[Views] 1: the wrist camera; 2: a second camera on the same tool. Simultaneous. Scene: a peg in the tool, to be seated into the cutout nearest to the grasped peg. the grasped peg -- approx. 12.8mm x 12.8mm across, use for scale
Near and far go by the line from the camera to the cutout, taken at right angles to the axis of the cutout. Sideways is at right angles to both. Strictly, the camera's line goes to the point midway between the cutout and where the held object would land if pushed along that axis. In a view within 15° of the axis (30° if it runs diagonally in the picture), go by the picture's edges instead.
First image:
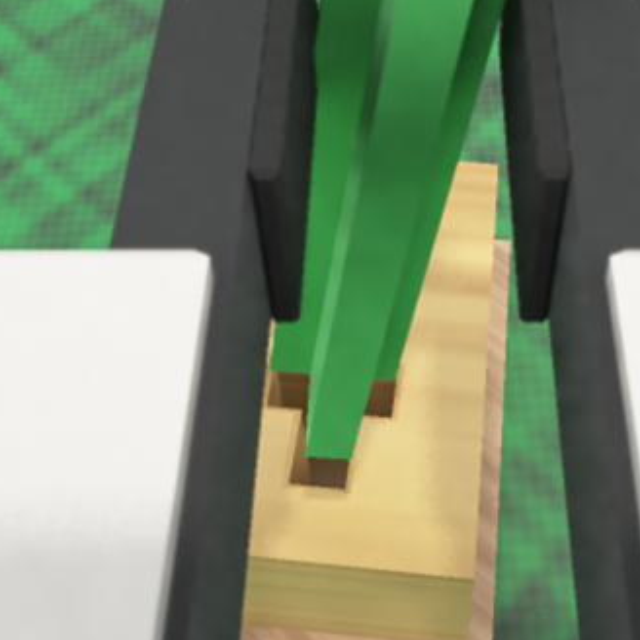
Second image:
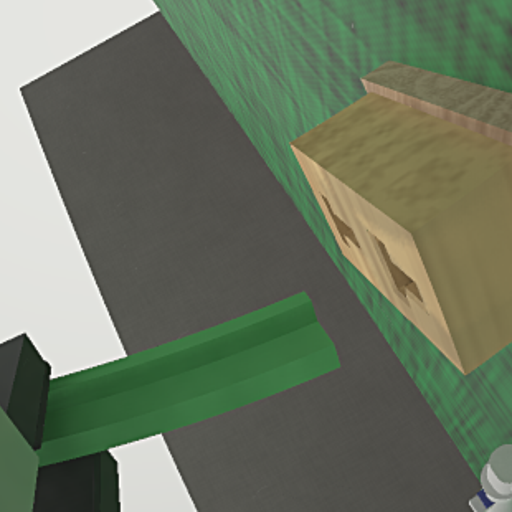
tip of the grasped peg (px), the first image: (331, 395)
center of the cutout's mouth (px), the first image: (326, 420)
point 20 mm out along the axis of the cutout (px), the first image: (316, 328)
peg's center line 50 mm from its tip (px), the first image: (408, 45)
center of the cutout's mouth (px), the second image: (400, 279)
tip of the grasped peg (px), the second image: (325, 337)
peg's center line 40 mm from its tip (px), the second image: (89, 420)
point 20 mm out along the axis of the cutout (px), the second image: (300, 341)
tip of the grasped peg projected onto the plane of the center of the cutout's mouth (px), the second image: (410, 283)
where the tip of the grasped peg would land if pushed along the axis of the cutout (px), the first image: (338, 468)

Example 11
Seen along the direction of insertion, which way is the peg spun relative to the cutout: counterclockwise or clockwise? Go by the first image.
It's spun counterclockwise.

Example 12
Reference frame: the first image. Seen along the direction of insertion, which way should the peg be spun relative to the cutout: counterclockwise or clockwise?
It should be spun clockwise.

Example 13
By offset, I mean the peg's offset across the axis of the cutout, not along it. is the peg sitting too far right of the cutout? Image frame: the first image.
yes

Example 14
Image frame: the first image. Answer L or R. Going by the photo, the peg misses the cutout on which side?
R

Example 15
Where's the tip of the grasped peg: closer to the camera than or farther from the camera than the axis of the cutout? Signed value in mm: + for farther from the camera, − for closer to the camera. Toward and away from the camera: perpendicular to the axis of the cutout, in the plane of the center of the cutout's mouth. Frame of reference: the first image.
-5.7

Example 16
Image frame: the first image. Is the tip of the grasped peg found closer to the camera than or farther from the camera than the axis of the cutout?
closer

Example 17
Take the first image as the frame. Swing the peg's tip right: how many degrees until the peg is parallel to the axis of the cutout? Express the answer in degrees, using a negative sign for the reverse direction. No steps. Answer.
+9

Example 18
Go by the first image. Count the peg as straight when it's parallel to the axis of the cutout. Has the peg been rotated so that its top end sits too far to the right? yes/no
yes
